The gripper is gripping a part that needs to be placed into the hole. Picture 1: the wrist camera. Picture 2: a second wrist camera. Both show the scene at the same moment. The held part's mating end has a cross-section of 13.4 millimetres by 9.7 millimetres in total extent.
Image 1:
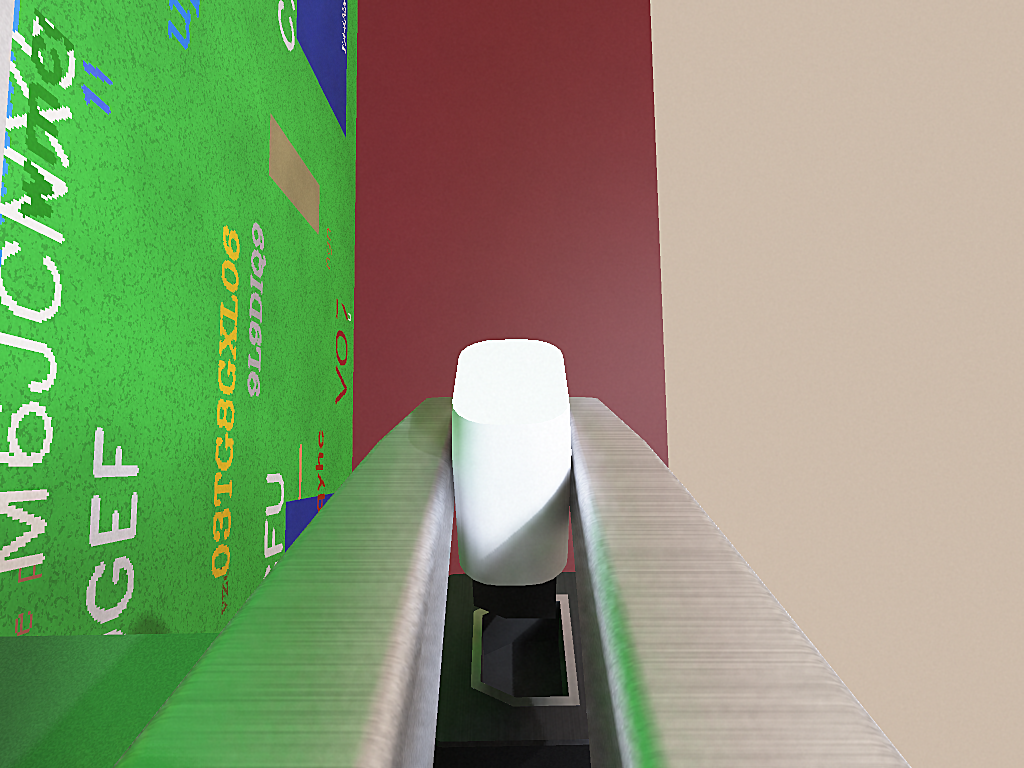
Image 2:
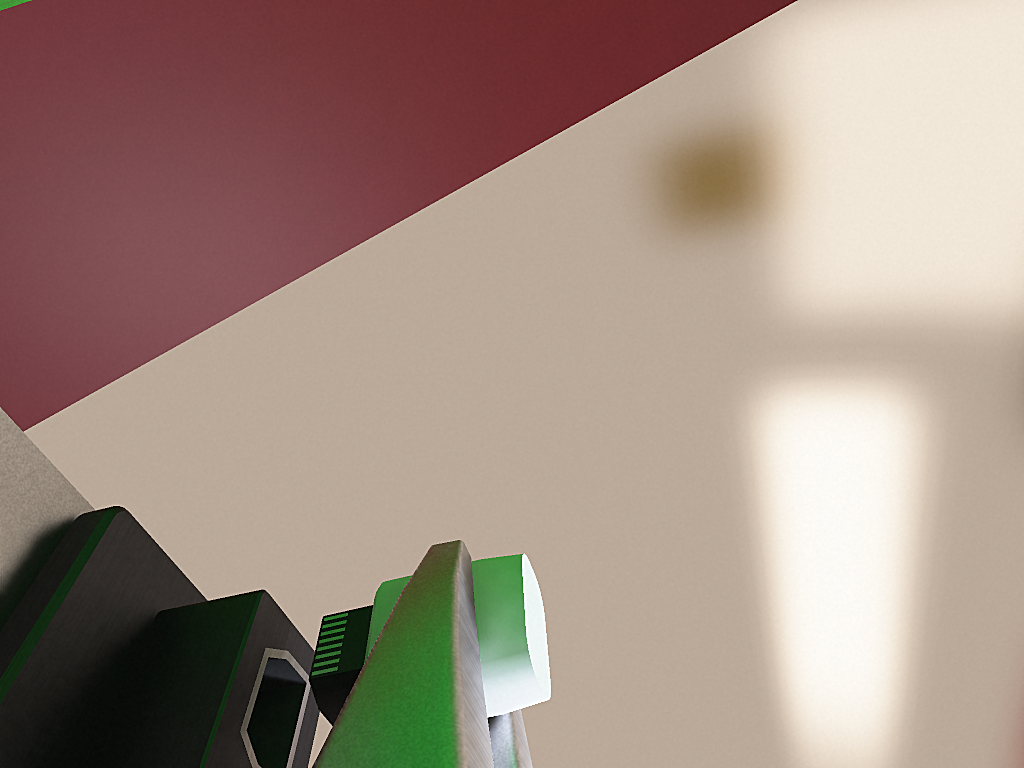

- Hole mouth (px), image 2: (276, 712)
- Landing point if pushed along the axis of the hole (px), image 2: (282, 676)
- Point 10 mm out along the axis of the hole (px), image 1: (523, 590)

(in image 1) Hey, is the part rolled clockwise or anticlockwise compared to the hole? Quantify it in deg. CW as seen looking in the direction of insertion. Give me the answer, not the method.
1° clockwise

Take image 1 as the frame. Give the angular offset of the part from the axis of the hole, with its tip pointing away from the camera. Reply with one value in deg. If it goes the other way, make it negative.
-1

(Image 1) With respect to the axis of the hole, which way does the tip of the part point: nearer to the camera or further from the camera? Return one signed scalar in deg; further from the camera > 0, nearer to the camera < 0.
-1
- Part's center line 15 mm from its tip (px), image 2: (435, 644)

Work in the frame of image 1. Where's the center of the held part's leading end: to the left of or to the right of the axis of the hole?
Left

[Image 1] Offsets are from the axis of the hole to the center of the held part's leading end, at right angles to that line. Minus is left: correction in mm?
1.1 mm
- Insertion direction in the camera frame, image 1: [0.01, 0.86, 0.51]
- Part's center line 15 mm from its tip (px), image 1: (512, 482)
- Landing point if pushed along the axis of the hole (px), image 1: (514, 616)
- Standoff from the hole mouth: 7.2 mm

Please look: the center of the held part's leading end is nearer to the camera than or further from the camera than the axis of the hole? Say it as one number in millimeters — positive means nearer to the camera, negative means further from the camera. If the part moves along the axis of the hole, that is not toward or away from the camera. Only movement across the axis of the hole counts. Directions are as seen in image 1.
-4.6

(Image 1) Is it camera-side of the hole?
No.
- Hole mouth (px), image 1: (522, 646)
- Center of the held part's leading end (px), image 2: (330, 667)
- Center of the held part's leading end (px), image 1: (514, 577)
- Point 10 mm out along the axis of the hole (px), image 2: (346, 700)
